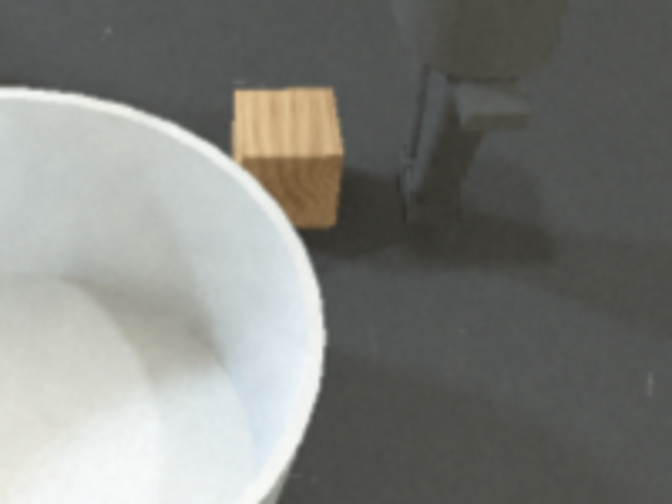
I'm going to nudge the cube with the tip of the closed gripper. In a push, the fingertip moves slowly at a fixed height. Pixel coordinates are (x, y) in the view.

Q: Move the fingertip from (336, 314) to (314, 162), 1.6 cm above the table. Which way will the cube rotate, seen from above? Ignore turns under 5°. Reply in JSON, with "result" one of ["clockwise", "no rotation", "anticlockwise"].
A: {"result": "anticlockwise"}
